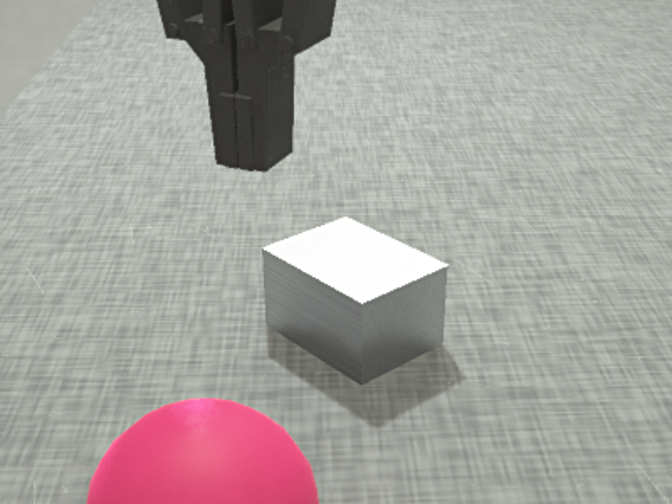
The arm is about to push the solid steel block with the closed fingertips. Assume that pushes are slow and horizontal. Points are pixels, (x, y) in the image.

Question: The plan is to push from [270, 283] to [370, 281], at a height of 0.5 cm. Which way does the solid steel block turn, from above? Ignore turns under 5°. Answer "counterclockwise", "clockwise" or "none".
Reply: clockwise
